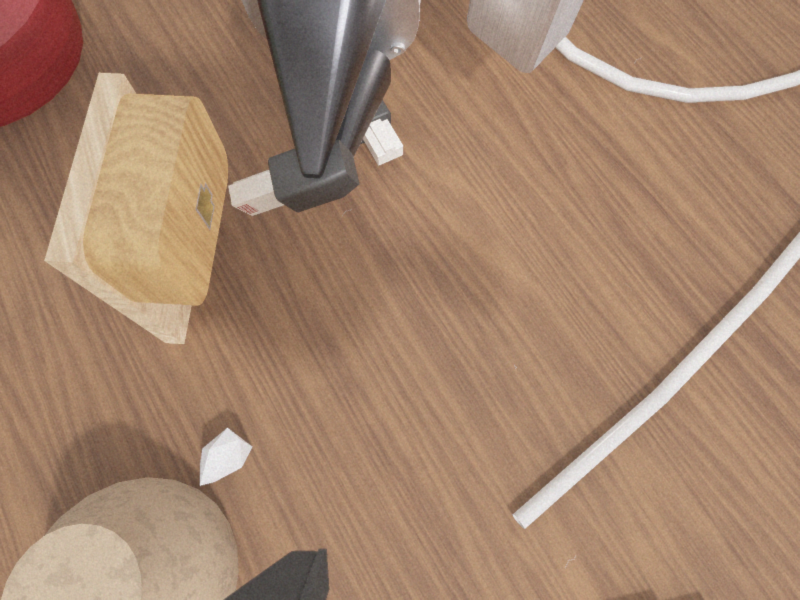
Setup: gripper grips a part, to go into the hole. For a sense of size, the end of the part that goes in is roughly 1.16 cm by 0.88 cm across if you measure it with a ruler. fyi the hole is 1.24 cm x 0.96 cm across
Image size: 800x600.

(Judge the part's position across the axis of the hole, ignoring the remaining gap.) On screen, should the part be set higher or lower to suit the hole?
lower
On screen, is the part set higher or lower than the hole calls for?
higher
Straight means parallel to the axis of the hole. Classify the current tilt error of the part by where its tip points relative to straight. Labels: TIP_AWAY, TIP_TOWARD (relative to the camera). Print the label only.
TIP_AWAY
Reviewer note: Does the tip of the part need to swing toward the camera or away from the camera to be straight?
The tip needs to swing 10° toward the camera.
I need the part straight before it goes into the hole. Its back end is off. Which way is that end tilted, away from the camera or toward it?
Toward the camera.
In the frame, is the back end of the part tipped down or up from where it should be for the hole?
up
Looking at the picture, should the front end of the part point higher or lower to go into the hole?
higher
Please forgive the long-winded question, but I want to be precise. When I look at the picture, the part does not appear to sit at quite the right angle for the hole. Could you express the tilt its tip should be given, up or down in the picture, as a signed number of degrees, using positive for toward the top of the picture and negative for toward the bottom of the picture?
+20°
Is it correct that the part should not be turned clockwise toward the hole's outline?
No
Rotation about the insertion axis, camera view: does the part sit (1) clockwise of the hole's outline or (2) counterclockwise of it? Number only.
2
